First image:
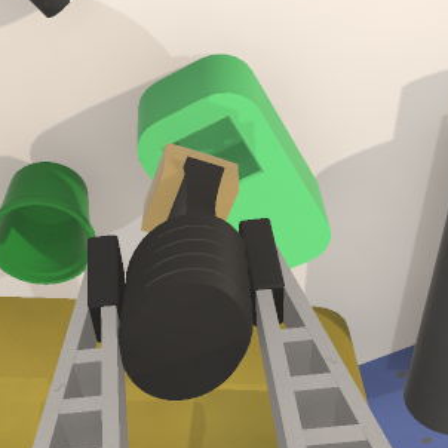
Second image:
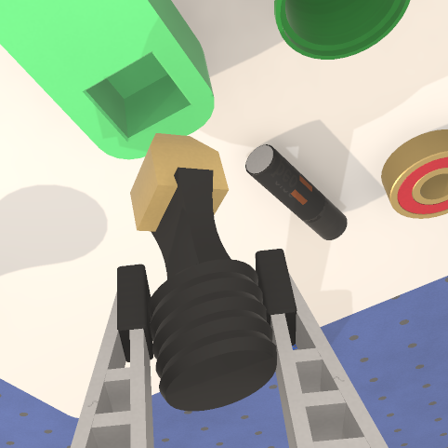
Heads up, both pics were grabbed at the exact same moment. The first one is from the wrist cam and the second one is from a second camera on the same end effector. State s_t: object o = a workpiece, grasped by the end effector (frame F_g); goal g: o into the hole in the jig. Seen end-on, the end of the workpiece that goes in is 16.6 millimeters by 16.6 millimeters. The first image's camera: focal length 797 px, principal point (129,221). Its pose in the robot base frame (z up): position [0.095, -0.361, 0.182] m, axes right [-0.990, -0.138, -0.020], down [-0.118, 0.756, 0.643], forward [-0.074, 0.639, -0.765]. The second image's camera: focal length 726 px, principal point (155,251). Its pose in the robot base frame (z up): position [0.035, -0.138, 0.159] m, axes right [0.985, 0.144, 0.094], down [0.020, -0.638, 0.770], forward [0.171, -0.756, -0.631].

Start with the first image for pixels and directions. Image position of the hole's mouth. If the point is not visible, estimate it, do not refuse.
(211,161)
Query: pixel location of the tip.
(190,166)
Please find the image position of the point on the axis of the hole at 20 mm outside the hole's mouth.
(216,212)
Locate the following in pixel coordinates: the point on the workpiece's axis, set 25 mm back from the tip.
(188,226)
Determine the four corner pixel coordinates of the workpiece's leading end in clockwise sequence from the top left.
(179,145), (214,156), (202,185), (167,175)
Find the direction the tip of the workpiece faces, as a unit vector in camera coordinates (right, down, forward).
[0.08, -0.56, 0.83]
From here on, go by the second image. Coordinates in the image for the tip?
(167,146)
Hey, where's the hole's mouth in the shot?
(139,99)
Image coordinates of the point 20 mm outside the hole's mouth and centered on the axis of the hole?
(146,155)
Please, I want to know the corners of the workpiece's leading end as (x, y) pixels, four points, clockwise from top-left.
(155,132), (189,136), (178,160), (145,157)
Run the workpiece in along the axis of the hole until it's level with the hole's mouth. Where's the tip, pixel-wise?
(163,117)
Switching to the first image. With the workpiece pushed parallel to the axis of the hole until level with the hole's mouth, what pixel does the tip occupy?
(189,140)
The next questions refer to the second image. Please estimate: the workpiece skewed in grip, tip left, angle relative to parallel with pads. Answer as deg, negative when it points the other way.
6
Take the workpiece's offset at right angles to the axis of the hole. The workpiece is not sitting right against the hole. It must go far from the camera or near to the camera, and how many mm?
Near to the camera, by 6.8 mm.
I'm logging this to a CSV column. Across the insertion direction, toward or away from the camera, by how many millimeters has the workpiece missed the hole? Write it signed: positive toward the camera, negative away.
-6.8
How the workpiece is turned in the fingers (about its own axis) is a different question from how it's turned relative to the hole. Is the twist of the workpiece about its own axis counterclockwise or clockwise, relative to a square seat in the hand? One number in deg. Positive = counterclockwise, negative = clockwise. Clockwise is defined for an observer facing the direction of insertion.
-24
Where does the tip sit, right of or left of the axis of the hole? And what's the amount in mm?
5.1 mm right
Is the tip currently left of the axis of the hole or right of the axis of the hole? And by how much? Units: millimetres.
5.1 mm right
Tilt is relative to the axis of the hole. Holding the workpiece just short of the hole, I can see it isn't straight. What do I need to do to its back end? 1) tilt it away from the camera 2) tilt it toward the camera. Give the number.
2
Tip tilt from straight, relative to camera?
6° toward the camera.
